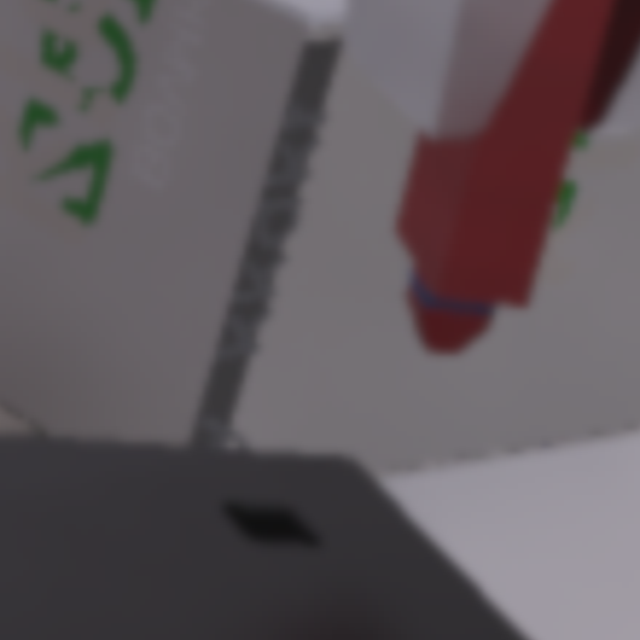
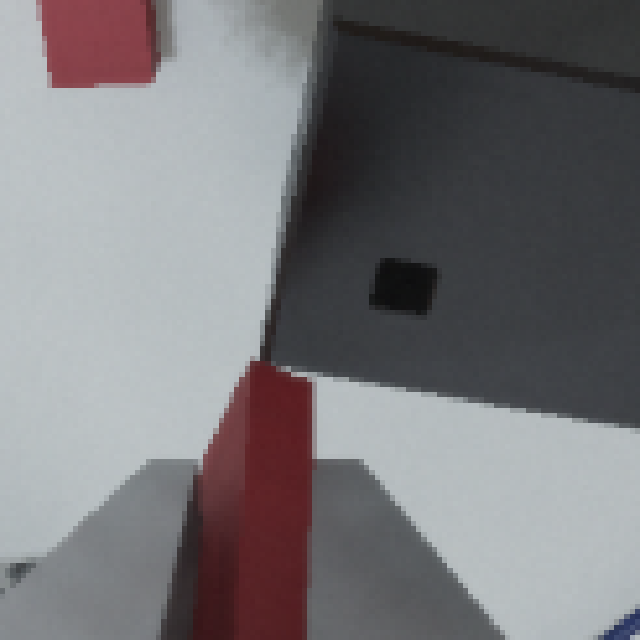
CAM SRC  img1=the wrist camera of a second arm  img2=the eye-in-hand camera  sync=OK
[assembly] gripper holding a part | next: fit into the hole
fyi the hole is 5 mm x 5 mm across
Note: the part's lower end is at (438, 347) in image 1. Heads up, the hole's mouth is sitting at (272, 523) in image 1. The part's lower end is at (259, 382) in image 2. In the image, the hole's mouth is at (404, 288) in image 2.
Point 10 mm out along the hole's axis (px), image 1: (319, 370)
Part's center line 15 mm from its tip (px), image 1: (500, 113)
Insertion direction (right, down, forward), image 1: [-0.17, 0.87, 0.46]
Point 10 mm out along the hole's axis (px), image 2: (403, 350)
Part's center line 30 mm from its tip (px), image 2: (248, 629)
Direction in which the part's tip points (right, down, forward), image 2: [-0.02, -0.48, 0.87]
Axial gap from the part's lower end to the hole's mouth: 9.5 mm
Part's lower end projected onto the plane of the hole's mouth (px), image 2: (268, 323)
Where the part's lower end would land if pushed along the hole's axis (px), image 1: (394, 487)

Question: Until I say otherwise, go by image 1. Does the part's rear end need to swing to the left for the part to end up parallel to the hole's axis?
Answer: No

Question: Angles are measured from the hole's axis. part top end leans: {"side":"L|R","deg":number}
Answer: {"side":"L","deg":2}

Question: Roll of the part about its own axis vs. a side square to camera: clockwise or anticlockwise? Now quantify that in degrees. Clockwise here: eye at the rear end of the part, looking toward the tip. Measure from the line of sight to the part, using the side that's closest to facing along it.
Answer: Unclear from this view: probably between 13° clockwise and 23° anticlockwise. A closer look or another angle would help.

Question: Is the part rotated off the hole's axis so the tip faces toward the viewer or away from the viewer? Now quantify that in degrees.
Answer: Away, 2°

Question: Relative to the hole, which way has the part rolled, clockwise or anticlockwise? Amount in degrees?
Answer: Clockwise, 12°

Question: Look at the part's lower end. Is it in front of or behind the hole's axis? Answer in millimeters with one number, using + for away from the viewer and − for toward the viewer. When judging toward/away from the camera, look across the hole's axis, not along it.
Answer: +11.1

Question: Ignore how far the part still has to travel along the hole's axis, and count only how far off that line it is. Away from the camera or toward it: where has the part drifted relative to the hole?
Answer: Away from it

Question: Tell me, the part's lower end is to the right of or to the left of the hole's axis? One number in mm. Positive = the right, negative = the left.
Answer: +6.2

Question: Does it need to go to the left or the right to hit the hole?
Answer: left

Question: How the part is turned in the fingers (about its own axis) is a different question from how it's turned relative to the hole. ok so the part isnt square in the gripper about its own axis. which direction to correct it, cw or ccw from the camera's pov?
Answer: ccw

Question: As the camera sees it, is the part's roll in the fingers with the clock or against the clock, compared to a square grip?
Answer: with the clock
